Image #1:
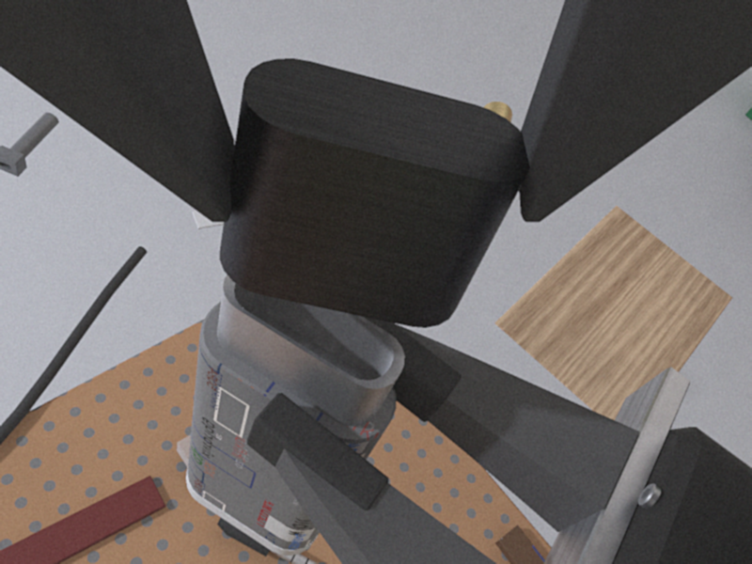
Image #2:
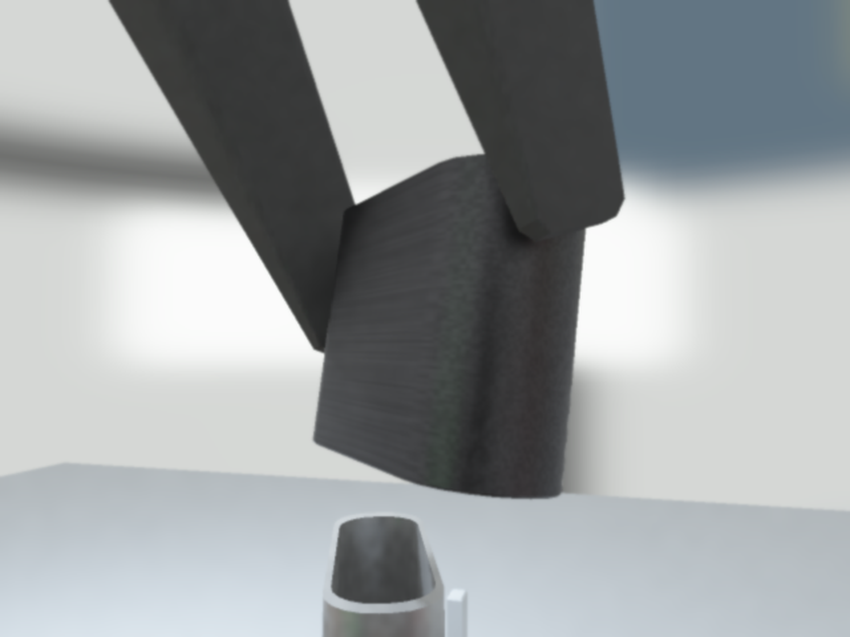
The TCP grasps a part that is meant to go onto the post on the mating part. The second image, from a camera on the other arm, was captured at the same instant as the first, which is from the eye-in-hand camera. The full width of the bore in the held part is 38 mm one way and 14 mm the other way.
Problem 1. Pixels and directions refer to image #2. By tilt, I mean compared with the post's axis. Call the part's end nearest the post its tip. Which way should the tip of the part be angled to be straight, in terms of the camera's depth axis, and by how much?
Away from the camera, 3°
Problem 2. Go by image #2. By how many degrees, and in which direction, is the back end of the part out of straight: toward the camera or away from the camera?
3°, away from the camera
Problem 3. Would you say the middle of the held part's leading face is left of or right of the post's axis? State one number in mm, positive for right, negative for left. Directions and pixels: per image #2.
+4.9
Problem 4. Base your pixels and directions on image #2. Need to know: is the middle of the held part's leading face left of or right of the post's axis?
right
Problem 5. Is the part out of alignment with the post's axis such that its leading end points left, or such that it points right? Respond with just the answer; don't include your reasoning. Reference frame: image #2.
left
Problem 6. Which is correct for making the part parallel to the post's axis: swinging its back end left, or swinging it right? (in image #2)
left
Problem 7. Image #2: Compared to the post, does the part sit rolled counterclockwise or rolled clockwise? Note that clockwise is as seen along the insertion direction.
counterclockwise
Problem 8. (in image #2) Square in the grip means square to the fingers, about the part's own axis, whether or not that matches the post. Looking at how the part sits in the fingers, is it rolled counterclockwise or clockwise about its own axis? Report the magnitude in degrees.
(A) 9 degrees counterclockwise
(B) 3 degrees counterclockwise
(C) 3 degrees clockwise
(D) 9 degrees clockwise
C
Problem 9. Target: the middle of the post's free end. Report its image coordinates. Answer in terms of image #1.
x=314, y=321
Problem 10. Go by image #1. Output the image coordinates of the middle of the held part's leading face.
x=341, y=272
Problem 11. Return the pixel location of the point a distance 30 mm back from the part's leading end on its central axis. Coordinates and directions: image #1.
x=386, y=135
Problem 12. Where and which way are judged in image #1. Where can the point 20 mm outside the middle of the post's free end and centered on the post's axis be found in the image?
x=335, y=258
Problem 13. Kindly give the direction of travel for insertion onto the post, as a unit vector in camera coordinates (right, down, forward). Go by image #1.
[-0.24, 0.55, 0.80]
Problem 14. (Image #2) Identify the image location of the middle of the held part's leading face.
x=419, y=463
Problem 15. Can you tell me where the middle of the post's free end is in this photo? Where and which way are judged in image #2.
x=380, y=551
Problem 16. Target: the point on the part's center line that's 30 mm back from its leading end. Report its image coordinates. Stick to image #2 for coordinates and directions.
x=447, y=229
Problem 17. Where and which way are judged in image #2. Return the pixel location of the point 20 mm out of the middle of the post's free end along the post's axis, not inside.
x=380, y=389
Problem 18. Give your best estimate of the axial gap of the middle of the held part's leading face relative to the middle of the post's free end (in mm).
10.8 mm
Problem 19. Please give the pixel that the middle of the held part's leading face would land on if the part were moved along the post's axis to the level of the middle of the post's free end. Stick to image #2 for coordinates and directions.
x=420, y=551
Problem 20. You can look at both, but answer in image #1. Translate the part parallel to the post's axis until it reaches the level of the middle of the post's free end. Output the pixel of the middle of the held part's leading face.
x=330, y=304
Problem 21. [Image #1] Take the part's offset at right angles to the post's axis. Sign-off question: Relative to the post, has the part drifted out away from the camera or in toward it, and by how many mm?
Out away from the camera, 4.5 mm
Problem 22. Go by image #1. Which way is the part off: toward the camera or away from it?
Away from the camera, 4.5 mm.
